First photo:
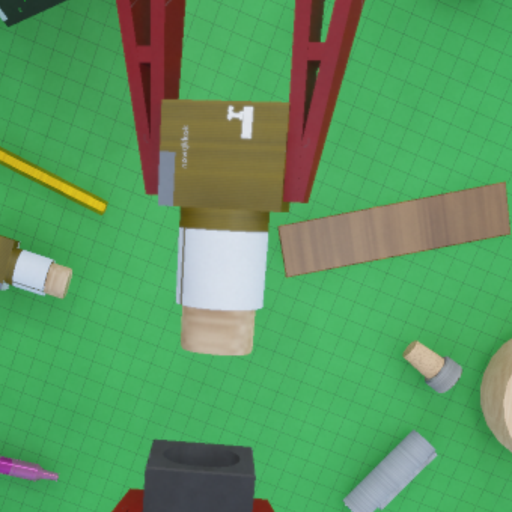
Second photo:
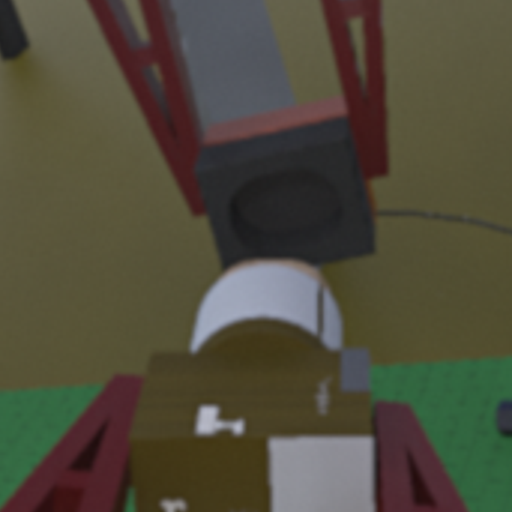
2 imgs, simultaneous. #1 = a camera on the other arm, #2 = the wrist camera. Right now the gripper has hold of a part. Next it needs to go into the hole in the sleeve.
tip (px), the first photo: (216, 349)
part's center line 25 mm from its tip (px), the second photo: (264, 380)
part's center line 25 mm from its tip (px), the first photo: (223, 236)
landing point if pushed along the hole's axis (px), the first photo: (208, 451)
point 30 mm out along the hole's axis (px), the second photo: (273, 289)
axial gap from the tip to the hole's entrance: 24.6 mm
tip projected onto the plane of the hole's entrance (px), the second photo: (282, 234)
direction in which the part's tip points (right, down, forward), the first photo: [-0.05, 0.96, 0.28]

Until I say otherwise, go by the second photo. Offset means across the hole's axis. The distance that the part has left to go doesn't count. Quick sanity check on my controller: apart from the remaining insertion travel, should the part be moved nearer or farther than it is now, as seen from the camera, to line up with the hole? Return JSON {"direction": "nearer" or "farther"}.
{"direction": "nearer"}

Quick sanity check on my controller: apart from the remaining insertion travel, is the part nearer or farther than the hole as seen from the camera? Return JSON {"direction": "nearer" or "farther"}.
{"direction": "farther"}
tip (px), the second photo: (272, 298)
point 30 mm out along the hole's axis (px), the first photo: (211, 328)

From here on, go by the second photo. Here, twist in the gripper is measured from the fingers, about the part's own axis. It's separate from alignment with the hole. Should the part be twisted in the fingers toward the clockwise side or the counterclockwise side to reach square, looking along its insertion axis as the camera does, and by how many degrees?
the clockwise side, 7 degrees

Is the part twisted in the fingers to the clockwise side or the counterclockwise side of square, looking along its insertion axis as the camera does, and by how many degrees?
the counterclockwise side, 7 degrees

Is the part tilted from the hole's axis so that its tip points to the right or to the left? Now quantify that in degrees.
1° left
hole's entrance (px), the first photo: (201, 456)
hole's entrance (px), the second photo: (285, 212)

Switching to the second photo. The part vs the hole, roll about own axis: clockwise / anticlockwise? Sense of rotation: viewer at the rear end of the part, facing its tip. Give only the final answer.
clockwise
